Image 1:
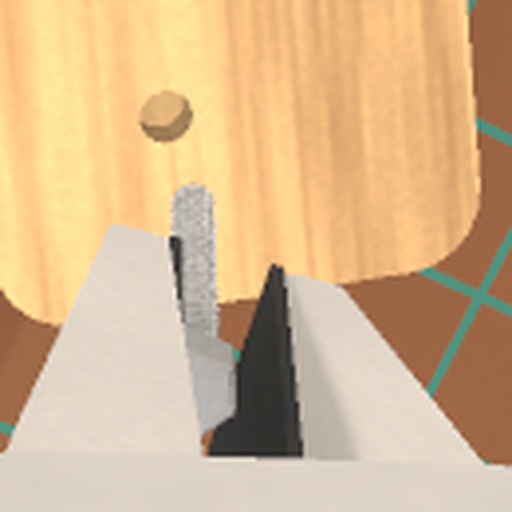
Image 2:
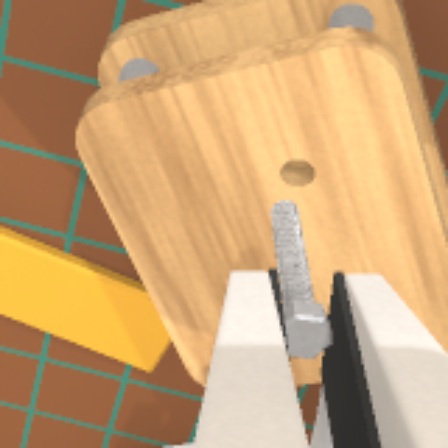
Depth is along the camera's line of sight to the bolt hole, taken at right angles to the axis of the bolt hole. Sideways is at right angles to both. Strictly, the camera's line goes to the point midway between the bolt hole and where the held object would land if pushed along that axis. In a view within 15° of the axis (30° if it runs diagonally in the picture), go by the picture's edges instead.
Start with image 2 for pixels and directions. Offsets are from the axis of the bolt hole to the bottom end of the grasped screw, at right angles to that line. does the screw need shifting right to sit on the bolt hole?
yes
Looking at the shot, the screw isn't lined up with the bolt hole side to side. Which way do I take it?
Right
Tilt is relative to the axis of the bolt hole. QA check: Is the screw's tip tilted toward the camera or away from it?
The tip is tilted 9° away from the camera.
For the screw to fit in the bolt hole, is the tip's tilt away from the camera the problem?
Yes
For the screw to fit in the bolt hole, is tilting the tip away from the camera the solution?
No
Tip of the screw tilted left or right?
Left
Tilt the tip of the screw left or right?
Right
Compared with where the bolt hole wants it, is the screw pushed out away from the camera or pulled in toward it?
Pulled in
